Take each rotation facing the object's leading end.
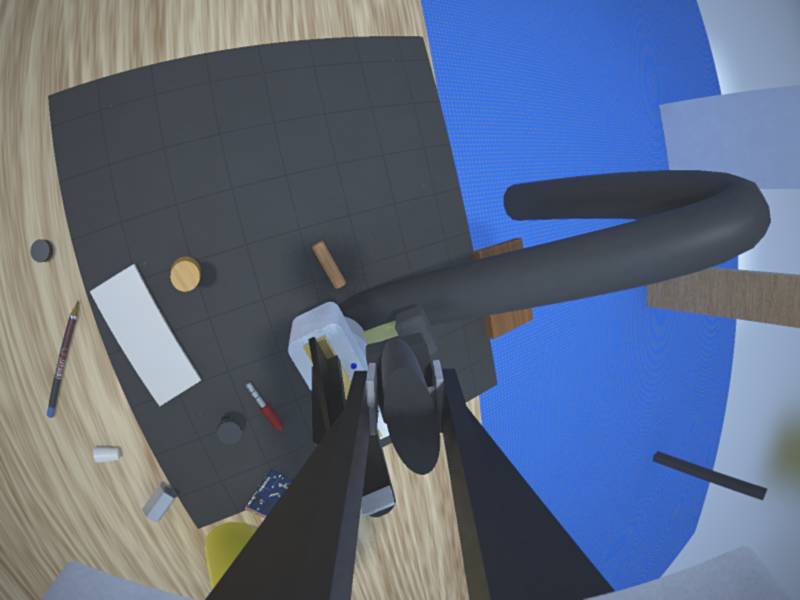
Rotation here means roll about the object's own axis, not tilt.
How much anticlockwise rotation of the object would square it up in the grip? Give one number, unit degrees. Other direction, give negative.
10
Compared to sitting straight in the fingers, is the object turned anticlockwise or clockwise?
Clockwise
